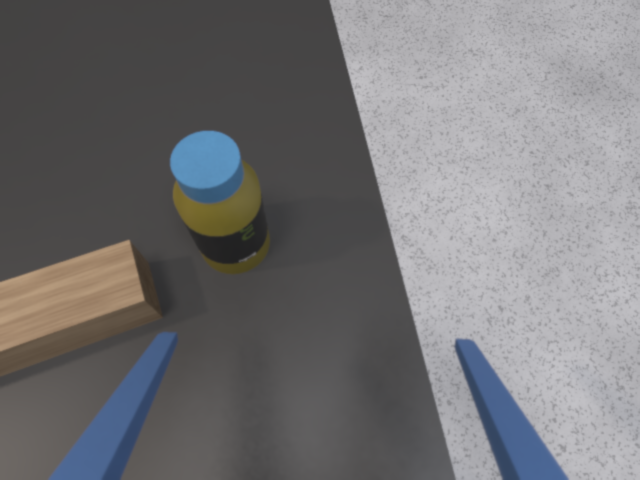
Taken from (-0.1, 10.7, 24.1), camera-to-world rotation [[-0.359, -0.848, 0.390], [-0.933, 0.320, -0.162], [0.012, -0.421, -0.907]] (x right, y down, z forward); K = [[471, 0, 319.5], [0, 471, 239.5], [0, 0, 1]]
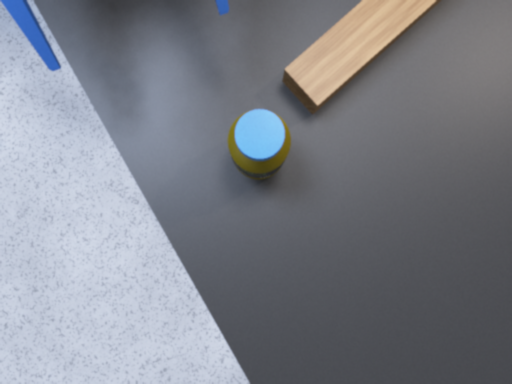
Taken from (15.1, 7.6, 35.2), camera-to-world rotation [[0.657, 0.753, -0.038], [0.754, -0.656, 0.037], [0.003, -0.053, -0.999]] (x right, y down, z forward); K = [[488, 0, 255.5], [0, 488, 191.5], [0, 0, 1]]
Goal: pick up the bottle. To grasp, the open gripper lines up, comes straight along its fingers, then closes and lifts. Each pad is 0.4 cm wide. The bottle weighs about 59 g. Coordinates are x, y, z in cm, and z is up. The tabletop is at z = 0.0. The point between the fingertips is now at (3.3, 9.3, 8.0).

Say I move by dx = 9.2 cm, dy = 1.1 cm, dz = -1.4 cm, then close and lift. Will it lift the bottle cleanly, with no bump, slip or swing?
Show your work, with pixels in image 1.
Open fingertips: (111, 158) and (326, 163)
Their height above the table: 6.6 cm
Way in: clear.
The fingers overlap it by 2.6 cm from their tips.
Width at the pads: 2.7 cm
Once gripped, the pads press on it head-on.
Weight: about 59 g
Center of mass: (224, 210)
The pads can hold that.
Answer: Yes
